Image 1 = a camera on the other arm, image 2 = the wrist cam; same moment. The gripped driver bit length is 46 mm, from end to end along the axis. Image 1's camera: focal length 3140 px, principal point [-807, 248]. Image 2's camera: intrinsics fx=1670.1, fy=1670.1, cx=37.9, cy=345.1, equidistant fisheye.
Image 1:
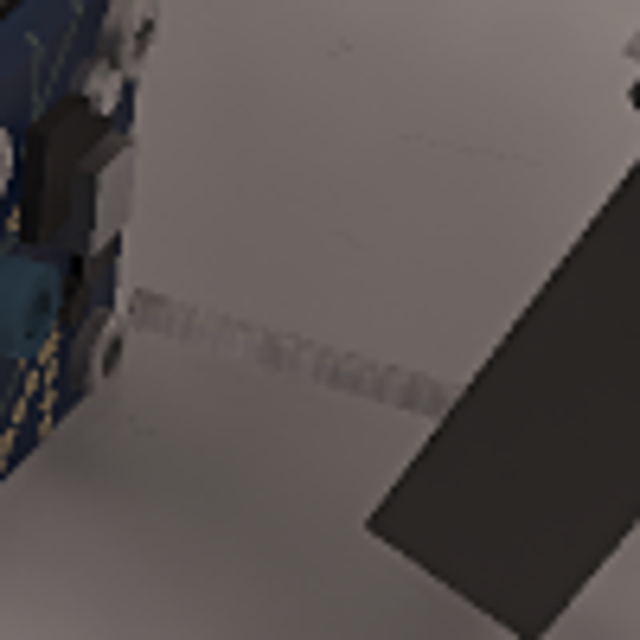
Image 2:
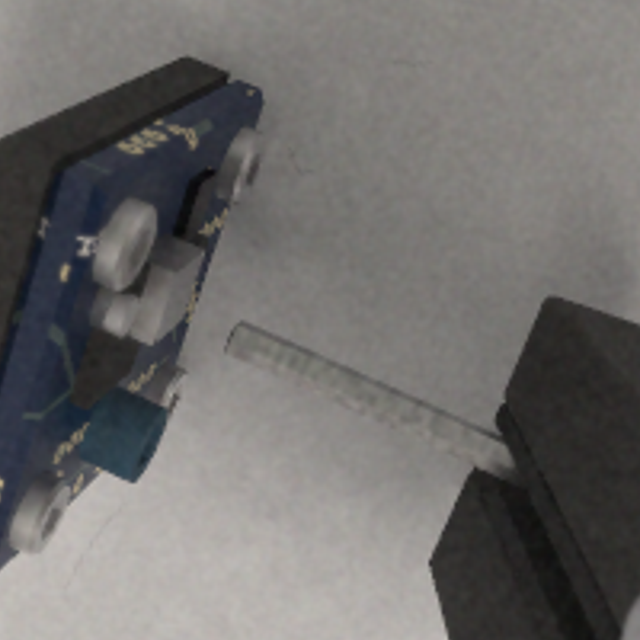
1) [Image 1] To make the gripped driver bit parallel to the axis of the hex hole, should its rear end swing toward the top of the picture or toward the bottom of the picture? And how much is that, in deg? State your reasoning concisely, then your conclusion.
Tip at [134, 307]
20 mm back along its center line: [415, 392]
If it were straight, that would be at [415, 392]
The difference has a component of 0.0 px toward the top of the picture
At about 14.86 px/mm, that's 0.0 / 14.86 = 0.0 mm
Its rear end leans asin(0.0 / 20) = 0° that way
Answer: 0°

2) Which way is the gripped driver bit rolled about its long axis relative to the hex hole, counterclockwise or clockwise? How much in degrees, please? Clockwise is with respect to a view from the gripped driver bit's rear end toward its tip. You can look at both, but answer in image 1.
Unclear from this view: somewhere between 29° clockwise and 5° counterclockwise. I'd look again from closer, or from another side.

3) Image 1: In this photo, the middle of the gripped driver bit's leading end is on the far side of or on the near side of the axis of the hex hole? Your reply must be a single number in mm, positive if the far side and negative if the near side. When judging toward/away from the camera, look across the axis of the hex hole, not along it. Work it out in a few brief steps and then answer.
Image 1: tip at [134, 307], hex hole at [39, 314]
Image 2: tip at [232, 336], hex hole at [149, 446]
Let g be the gap along the axis, d the offset away from image 1's camera, and s the offset downward in image 1
s ≈ -2.5 mm
In image 1 it looks 6.1 mm out along the axis: 0.94 g + 0.34 d = 6.1
In image 2 it looks -10.8 mm across the axis (down is positive): -0.99 d + 0.1 s = -10.8
Solving: g = 2.6 mm, d = 10.7 mm
Answer: +10.7

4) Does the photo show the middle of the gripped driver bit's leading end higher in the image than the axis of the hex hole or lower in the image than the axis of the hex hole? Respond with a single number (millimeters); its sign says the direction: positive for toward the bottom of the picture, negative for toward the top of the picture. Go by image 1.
-2.5
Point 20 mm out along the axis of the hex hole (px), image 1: [324, 403]
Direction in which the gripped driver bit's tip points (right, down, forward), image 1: [-0.78, -0.28, 0.57]
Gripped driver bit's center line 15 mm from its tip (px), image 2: [402, 412]
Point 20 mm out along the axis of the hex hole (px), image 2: [372, 549]
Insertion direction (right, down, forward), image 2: [-0.87, -0.40, 0.28]
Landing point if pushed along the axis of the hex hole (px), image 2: [203, 323]
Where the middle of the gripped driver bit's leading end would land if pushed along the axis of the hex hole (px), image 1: [99, 296]
